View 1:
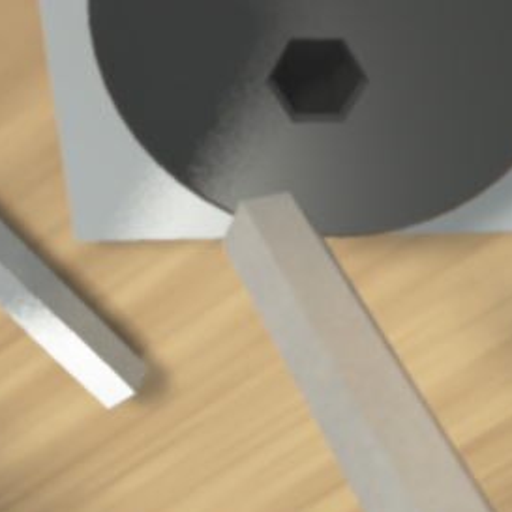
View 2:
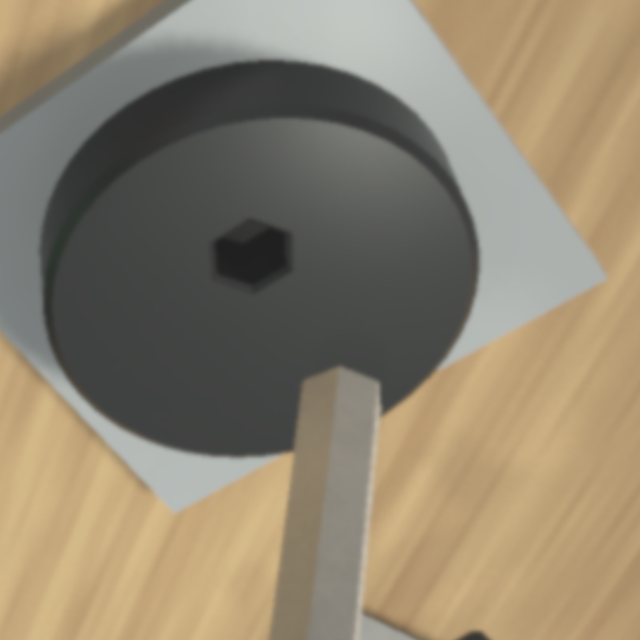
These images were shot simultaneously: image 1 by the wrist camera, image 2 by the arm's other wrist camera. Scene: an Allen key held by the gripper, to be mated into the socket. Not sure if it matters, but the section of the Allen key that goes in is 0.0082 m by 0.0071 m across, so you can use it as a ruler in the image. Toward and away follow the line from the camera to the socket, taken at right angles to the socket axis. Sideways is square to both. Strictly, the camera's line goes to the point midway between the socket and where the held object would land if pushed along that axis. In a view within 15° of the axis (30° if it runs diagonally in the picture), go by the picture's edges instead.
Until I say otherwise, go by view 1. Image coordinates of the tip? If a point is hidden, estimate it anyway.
(266, 230)

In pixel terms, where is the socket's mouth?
(317, 81)

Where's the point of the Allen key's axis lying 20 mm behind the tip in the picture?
(343, 363)

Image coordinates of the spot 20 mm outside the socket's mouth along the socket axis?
(328, 178)

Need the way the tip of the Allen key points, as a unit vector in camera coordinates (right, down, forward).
[-0.39, -0.61, 0.69]

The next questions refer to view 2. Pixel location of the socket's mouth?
(251, 256)

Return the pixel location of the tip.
(342, 392)

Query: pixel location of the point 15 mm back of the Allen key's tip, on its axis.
(329, 505)

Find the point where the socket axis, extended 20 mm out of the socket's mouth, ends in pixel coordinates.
(275, 360)

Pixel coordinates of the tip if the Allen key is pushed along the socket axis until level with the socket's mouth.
(298, 233)

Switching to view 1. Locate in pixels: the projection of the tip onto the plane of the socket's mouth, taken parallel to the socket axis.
(260, 77)

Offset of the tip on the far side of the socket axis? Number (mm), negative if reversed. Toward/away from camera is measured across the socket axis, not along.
-0.8

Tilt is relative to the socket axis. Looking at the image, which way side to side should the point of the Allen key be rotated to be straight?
Right

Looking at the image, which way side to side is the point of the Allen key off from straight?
Left

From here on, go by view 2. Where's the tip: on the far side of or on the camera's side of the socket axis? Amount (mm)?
1.5 mm to the camera's side

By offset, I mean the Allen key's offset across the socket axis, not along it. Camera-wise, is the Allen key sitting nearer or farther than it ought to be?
nearer
